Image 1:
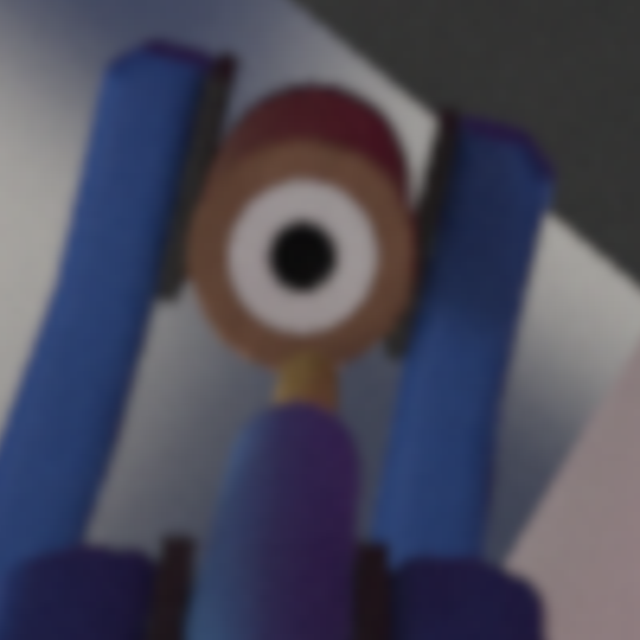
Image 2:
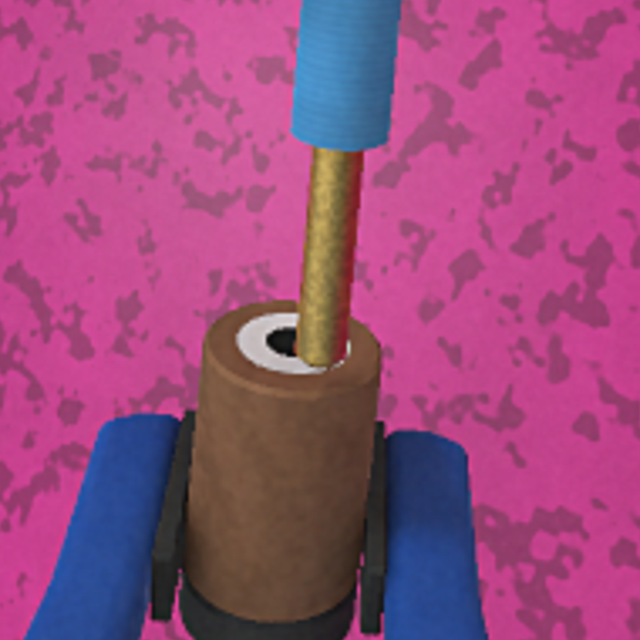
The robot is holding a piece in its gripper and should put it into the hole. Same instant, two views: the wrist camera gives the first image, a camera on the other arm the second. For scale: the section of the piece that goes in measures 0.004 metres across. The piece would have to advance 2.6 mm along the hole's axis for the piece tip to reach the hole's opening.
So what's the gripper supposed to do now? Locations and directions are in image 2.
Move the piece 2 mm to the left and 7 mm further from the camera. Then guide it straight in.
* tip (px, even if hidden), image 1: (309, 382)
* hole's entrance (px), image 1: (302, 256)
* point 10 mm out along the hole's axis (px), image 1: (297, 295)
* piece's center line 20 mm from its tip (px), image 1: (293, 482)
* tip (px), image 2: (320, 359)
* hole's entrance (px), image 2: (293, 342)
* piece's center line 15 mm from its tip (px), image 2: (336, 171)
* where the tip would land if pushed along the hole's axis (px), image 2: (316, 391)
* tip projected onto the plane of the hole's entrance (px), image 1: (310, 370)
